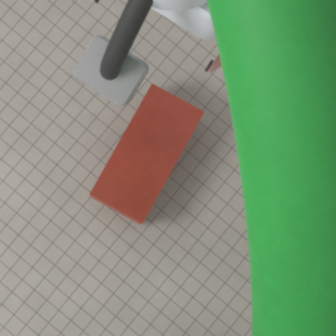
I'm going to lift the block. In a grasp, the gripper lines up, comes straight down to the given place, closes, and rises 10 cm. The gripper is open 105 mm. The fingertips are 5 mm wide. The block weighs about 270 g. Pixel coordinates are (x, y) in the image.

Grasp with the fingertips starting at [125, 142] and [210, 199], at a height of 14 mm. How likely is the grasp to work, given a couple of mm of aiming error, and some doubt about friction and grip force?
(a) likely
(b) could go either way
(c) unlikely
c
